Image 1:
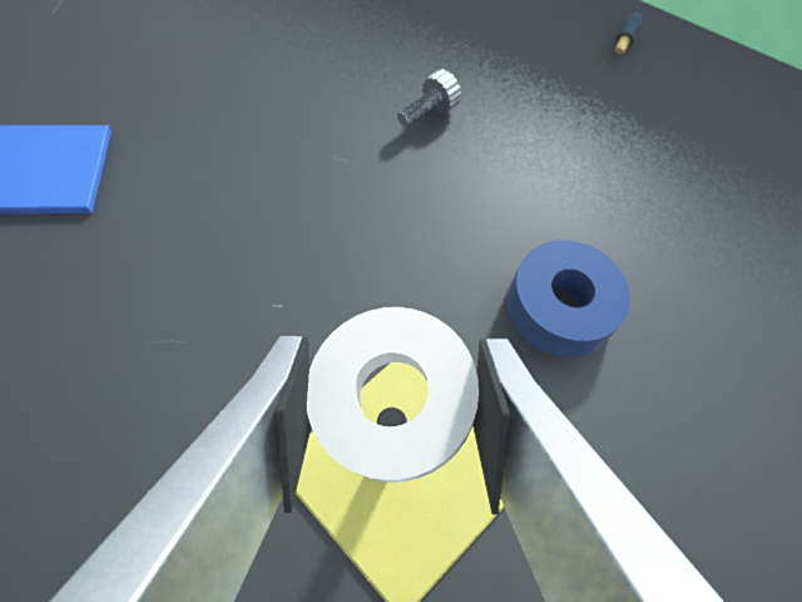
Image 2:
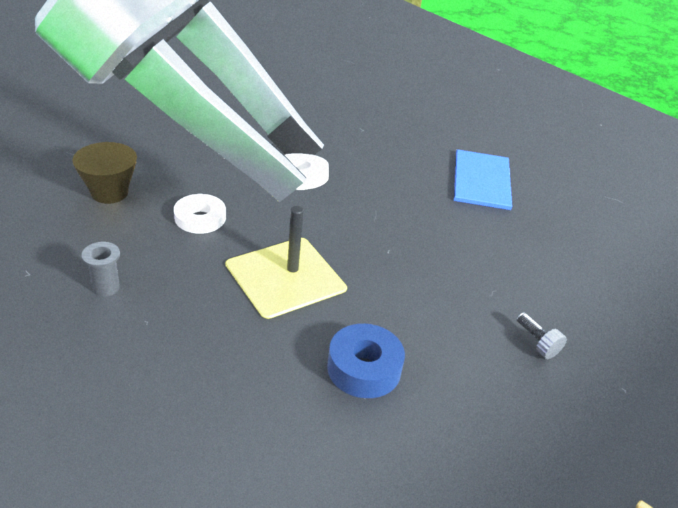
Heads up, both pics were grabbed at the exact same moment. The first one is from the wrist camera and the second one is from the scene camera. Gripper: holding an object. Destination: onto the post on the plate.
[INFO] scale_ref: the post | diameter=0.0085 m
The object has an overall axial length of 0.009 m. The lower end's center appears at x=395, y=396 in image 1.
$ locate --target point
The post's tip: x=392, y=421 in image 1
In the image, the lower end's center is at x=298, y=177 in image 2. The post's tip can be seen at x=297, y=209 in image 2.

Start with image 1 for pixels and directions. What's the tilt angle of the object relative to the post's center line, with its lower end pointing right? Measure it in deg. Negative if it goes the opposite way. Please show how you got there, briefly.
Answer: Lower end at x=395, y=396
10 mm back along its center line: x=390, y=387
If it were straight, that would be at x=397, y=382
The difference has a component of 6.3 px left
At about 4.59 px/mm, that's 6.3 / 4.59 = 1.4 mm
Its back end leans asin(1.4 / 10) = 8° that way, so its lower end points right
Answer: 8
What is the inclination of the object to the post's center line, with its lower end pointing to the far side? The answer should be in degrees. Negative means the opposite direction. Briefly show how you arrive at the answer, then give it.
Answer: Lower end at x=395, y=396
10 mm back along its center line: x=390, y=387
If it were straight, that would be at x=397, y=382
The difference has a component of 5.9 px to the near side
At about 4.38 px/mm, that's 5.9 / 4.38 = 1.3 mm
Its back end leans asin(1.3 / 10) = 7° that way, so its lower end points to the far side
Answer: 7
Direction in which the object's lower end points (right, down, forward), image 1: [0.09, 0.36, 0.93]
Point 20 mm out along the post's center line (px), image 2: x=299, y=184
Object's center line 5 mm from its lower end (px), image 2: x=298, y=170
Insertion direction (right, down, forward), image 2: [-0.10, 0.76, 0.64]
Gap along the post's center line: 24.6 mm
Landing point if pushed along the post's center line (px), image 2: x=296, y=208
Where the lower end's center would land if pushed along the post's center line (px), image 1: x=390, y=424
